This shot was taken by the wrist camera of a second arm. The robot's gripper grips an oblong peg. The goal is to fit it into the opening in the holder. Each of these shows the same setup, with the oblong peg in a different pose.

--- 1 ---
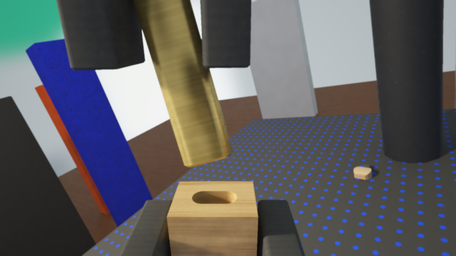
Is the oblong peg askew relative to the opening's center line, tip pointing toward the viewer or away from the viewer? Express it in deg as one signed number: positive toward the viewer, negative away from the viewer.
14
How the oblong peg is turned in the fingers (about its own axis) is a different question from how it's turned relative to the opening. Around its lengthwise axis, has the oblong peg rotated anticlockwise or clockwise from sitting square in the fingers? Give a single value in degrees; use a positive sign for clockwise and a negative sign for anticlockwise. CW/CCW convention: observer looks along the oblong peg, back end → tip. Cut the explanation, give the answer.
3
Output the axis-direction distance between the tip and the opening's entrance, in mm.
13.6 mm

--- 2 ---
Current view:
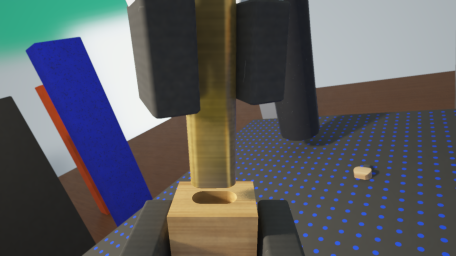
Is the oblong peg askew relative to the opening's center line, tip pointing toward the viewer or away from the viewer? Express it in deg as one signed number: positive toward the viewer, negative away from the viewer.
0
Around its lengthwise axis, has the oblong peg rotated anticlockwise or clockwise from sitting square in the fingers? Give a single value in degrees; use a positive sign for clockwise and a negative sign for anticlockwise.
28
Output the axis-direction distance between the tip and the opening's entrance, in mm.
4.2 mm

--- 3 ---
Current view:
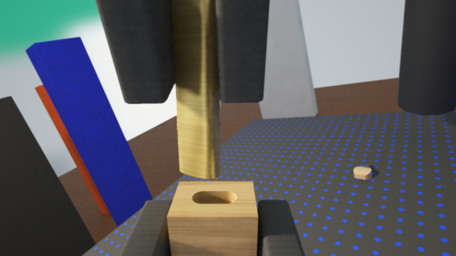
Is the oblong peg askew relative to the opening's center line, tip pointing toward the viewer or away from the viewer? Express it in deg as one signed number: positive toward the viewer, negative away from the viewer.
6
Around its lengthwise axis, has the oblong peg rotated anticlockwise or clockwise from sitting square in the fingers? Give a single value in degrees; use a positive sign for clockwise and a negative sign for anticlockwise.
29
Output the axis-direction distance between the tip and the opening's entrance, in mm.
7.4 mm

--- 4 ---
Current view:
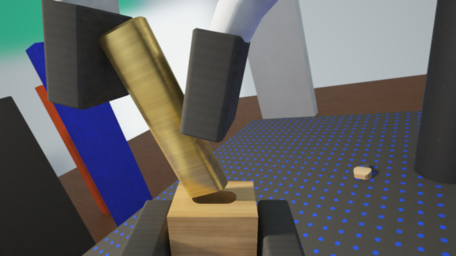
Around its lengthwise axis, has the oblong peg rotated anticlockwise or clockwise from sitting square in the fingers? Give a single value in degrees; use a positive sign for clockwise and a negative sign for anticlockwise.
-2
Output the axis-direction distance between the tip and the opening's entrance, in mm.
2.1 mm

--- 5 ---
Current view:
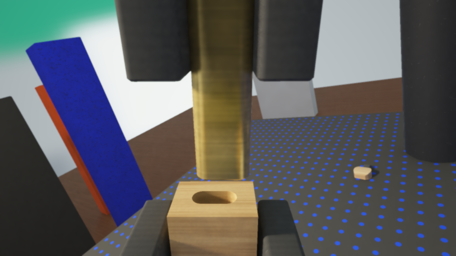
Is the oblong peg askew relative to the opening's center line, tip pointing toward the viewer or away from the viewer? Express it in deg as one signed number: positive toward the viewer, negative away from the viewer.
-1
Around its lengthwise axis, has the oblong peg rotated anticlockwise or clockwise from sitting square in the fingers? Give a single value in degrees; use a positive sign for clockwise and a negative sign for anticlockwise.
0
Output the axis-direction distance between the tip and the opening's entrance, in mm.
11.5 mm

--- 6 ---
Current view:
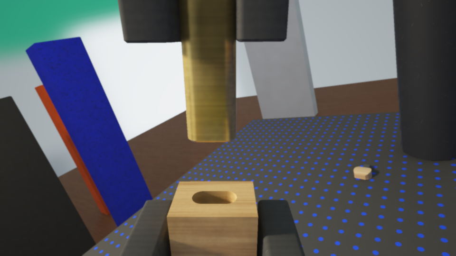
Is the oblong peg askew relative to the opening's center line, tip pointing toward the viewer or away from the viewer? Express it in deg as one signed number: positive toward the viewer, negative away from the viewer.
0
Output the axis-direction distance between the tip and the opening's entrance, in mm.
17.0 mm

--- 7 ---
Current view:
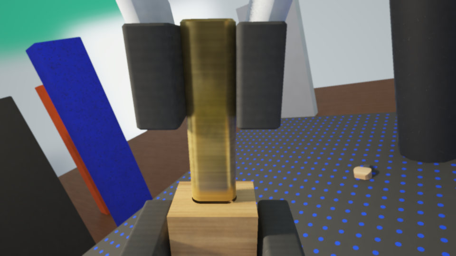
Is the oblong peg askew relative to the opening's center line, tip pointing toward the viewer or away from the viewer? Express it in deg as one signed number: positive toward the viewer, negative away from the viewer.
0
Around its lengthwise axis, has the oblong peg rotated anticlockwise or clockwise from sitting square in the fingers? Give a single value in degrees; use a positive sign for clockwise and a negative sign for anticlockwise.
0
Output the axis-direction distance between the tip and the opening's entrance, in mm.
0.2 mm

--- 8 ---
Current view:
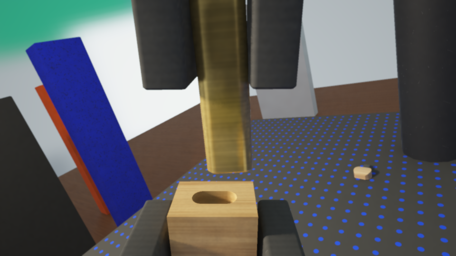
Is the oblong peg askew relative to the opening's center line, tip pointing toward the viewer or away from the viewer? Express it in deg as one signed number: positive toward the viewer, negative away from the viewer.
1
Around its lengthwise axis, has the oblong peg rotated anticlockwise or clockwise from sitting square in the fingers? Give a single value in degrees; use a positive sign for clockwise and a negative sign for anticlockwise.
0
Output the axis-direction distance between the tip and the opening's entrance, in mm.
8.3 mm
